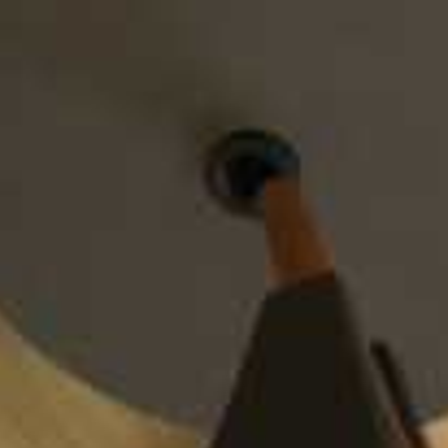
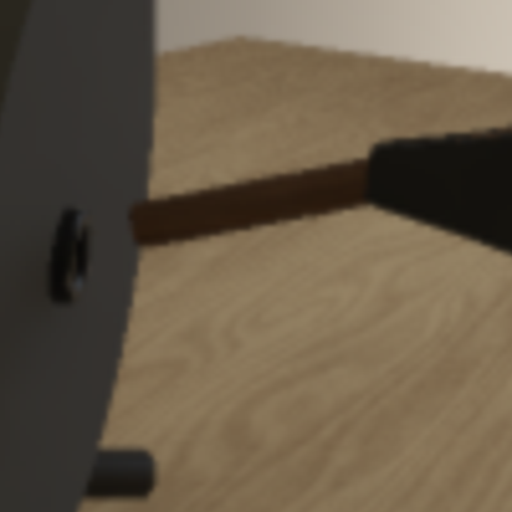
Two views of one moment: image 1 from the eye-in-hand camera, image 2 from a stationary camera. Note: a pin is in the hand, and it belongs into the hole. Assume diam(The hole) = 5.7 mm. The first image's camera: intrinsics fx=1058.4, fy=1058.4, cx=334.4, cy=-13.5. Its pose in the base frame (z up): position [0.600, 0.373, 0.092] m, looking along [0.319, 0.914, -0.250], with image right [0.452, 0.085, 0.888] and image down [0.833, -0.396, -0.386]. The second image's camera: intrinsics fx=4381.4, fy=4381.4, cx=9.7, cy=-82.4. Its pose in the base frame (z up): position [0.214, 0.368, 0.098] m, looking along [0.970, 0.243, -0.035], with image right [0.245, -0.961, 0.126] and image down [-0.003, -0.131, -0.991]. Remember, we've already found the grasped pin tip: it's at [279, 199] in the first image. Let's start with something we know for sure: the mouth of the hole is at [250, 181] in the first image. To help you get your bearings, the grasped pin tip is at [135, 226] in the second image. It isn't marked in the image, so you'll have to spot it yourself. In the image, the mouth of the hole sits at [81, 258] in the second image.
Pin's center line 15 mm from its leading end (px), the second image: [277, 199]
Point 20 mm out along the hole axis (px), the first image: [213, 312]
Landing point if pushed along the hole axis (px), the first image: [285, 171]

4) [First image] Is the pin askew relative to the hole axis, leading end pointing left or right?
Left
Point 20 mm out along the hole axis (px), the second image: [274, 287]
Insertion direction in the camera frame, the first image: [0.09, -0.40, 0.91]

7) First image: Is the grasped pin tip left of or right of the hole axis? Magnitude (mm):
Right, 3.2 mm

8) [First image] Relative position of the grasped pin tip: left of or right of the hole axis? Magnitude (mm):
Right, 3.2 mm
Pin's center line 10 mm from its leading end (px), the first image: [296, 247]
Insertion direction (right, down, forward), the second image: [-0.96, -0.13, 0.24]

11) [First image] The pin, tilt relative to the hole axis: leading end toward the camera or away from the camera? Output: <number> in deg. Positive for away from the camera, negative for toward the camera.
13

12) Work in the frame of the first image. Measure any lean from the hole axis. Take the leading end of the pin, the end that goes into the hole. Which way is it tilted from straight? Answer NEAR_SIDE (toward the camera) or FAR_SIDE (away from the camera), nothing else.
FAR_SIDE
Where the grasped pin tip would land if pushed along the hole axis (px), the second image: [87, 219]

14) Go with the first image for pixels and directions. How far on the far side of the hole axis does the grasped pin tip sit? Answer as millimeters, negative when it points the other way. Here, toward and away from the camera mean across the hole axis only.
-2.2
